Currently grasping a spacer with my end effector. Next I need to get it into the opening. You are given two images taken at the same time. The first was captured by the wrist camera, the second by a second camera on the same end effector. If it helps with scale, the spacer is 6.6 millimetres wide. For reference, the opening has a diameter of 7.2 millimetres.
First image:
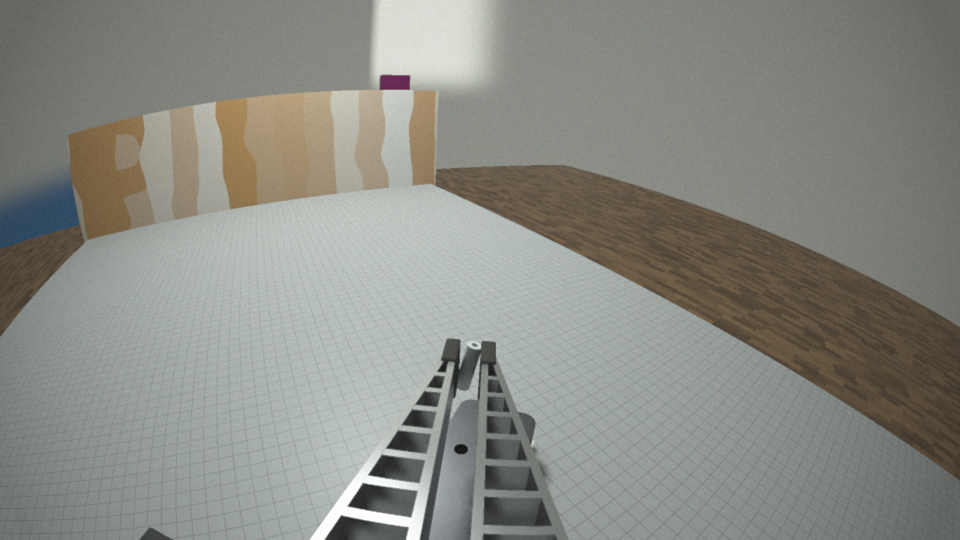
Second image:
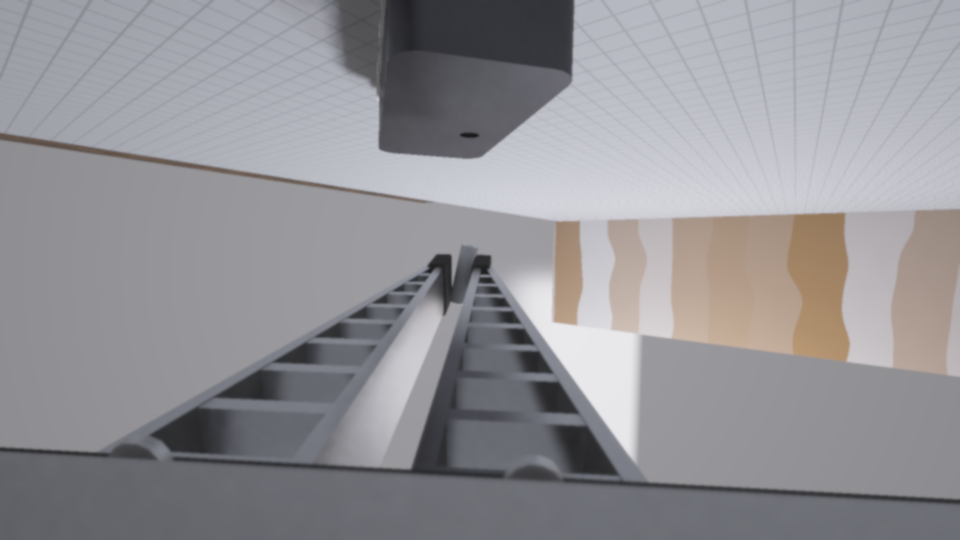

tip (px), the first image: [462, 386]
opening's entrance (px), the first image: [461, 449]
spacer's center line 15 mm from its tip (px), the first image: [470, 359]
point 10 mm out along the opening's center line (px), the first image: [461, 436]
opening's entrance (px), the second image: [469, 135]
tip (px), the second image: [470, 245]
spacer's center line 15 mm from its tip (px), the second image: [461, 284]
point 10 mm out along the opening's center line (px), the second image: [468, 163]
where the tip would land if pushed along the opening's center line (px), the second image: [472, 139]
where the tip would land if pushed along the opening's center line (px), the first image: [460, 441]
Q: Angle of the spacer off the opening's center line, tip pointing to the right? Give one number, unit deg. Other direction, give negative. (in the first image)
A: -12
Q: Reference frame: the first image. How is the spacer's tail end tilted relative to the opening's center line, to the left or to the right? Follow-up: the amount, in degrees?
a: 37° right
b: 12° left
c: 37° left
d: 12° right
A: d
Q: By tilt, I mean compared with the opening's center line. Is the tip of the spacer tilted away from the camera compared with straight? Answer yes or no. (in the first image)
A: no
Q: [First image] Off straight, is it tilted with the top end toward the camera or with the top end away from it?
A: Top away
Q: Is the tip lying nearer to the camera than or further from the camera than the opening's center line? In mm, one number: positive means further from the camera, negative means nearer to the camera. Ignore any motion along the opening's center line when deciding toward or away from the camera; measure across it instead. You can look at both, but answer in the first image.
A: 4.9
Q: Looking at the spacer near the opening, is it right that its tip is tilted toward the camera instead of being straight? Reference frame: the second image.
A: Yes
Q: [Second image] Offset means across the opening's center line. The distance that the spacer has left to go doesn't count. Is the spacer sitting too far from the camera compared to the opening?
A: Yes
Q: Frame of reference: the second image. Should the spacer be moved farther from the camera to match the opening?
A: No
